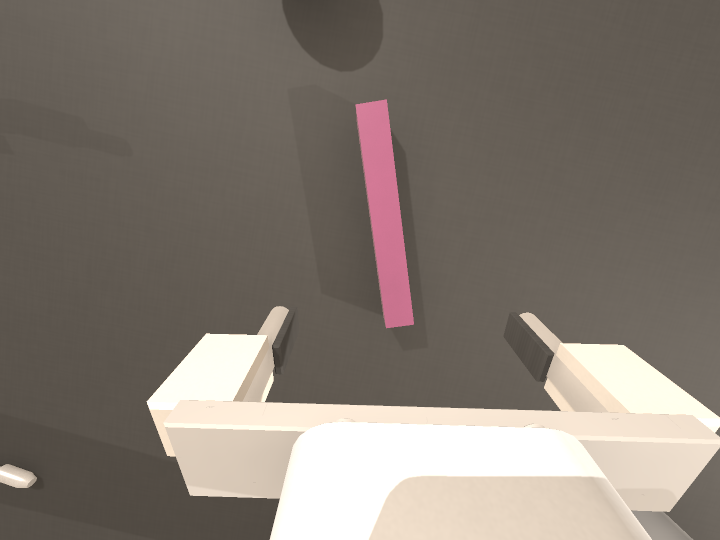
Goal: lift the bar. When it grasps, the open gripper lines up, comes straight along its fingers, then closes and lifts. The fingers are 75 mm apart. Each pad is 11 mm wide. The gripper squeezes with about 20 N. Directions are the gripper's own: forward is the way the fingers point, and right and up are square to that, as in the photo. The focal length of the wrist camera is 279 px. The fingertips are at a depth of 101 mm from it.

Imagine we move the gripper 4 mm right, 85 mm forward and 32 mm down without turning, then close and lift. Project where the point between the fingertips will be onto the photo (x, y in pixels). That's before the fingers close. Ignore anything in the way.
(390, 291)

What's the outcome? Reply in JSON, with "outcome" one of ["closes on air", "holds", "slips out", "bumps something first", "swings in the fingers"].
{"outcome": "closes on air"}

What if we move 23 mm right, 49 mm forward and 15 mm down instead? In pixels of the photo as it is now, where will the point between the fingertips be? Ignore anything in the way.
(432, 295)

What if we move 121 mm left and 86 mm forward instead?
(199, 242)

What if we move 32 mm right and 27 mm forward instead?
(465, 289)

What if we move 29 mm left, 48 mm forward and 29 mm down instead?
(336, 315)
